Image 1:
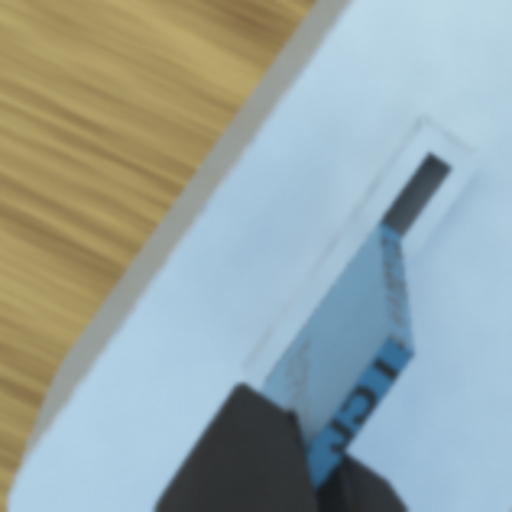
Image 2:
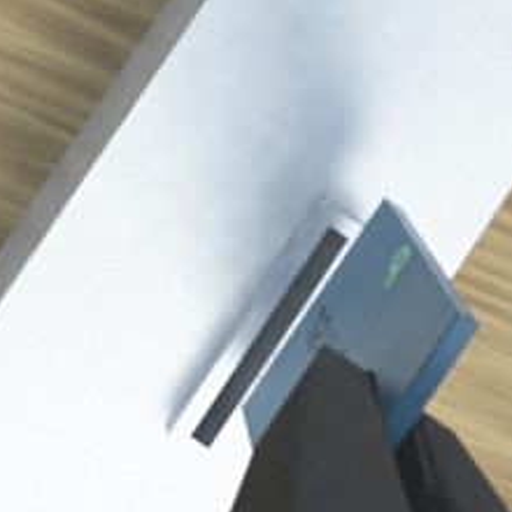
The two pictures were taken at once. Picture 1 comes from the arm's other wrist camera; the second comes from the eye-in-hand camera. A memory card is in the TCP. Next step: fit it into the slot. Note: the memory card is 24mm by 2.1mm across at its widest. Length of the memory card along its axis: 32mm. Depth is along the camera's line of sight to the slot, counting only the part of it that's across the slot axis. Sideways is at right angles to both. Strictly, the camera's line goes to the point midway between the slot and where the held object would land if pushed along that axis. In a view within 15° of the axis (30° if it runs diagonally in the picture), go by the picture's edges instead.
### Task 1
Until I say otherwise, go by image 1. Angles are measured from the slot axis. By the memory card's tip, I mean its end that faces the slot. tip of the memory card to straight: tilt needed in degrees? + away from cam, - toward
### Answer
-3°

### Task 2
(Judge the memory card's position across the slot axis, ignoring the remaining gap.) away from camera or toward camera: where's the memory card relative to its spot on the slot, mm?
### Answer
away from camera, 4.4 mm

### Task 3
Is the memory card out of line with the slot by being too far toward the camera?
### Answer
No

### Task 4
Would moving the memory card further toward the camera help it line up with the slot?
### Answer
Yes

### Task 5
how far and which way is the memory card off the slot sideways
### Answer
4.4 mm left
